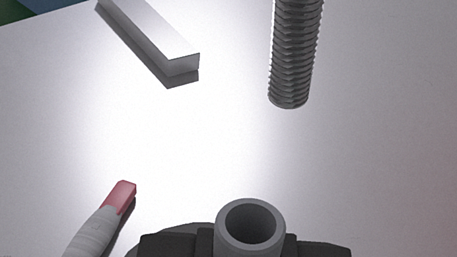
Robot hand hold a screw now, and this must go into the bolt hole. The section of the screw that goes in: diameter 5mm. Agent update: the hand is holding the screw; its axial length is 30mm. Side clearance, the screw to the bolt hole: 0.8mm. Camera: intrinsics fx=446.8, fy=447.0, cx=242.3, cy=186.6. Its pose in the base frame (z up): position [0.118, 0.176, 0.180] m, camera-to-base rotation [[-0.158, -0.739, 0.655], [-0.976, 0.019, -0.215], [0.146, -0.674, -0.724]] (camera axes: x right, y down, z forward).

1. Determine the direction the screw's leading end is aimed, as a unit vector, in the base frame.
[0.10, -0.16, -0.98]

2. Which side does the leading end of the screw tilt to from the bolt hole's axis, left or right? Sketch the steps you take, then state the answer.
Leading end at (287, 95)
10 mm back along its center line: (296, 21)
If it were straight, that would be at (303, 15)
The difference has a component of 5.7 px left
At about 9.9 px/mm, that's 5.7 / 9.9 = 0.6 mm
Its rear end leans asin(0.6 / 10) = 3° that way, so its leading end points right
Answer: right

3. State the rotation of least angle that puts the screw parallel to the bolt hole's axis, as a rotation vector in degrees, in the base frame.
[5, 6, 0]

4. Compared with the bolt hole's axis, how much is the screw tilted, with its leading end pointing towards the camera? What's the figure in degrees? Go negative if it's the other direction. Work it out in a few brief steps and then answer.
If it were straight, the screw would be seen about 55° from end-on
It's seen about 48° from end-on
Its rear end leans 55 - 48 = 7° towards the camera, so its leading end points away from the camera
Answer: -7

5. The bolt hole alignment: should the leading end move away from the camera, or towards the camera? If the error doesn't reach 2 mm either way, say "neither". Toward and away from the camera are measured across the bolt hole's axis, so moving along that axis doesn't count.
towards

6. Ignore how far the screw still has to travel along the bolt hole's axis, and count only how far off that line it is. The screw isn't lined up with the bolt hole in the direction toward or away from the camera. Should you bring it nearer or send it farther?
Nearer

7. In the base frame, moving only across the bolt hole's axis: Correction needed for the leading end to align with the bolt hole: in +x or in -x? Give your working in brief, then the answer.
Move right ≈ -1.8 mm, along [-0.31, -0.95, 0.06]
Move away from the camera ≈ -9.2 mm, along [0.95, -0.31, 0.02]
x: -1.8 × -0.31 + -9.2 × 0.95 = -8.2 mm
Answer: -x

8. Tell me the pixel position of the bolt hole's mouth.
(250, 223)

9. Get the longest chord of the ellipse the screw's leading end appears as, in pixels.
41

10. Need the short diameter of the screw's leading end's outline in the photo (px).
28

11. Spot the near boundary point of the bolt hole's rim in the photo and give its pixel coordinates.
(246, 243)

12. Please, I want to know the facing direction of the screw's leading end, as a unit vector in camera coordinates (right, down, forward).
[0.00, 0.59, 0.81]

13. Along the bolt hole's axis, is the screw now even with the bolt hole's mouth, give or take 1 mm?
no

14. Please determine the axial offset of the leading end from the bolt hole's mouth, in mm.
13.5

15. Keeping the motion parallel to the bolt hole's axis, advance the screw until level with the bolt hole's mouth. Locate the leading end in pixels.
(273, 174)
